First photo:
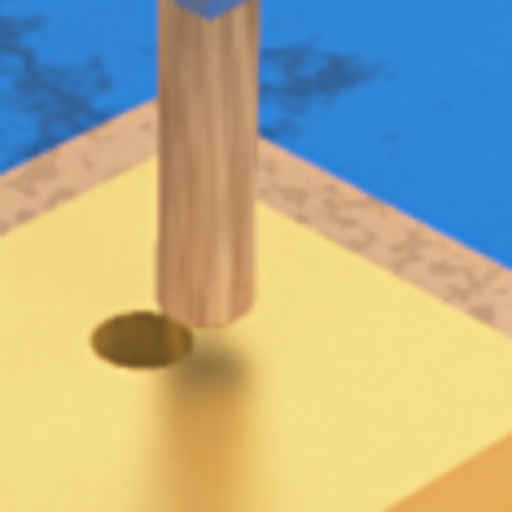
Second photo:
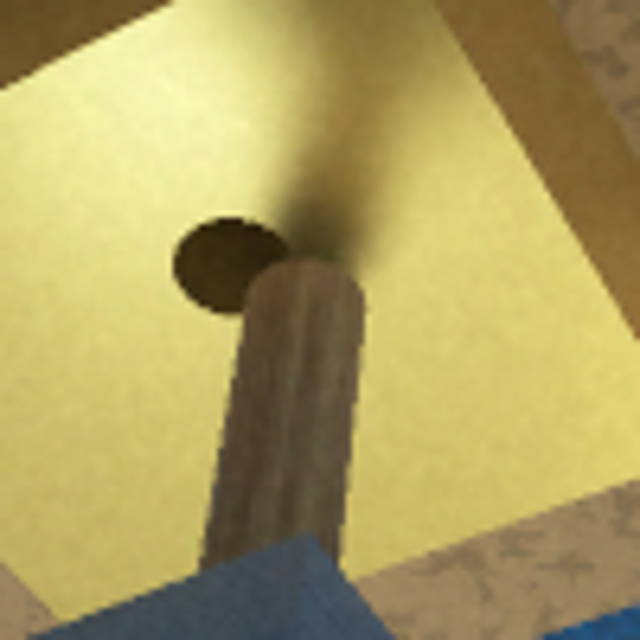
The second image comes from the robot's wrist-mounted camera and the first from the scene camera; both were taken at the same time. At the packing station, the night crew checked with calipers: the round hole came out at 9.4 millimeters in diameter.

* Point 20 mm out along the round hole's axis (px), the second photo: (199, 445)
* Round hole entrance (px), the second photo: (234, 268)
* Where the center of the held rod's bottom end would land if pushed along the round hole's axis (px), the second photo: (311, 275)
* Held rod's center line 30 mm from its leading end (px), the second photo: (266, 591)
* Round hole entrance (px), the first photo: (141, 340)
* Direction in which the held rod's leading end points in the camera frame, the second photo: [0.00, -0.72, 0.69]
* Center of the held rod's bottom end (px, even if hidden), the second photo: (307, 299)
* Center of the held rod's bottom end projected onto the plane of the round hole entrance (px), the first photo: (205, 333)
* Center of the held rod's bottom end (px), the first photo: (205, 307)
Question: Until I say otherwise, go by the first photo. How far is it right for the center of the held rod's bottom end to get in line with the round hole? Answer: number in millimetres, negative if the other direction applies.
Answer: -6
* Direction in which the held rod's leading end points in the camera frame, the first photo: [-0.04, 0.85, 0.53]
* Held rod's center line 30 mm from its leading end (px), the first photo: (208, 21)
